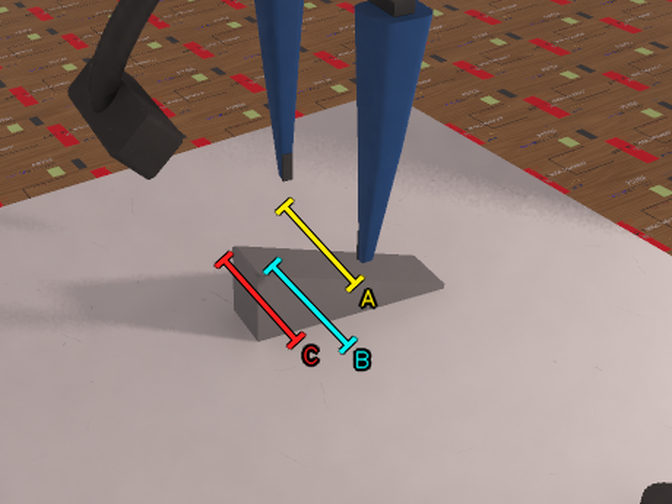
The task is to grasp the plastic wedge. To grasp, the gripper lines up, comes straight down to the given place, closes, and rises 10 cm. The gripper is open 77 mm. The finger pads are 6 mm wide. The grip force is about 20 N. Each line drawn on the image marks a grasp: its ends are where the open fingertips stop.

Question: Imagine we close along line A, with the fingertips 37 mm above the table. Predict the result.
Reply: The fingers miss it, and close on air.
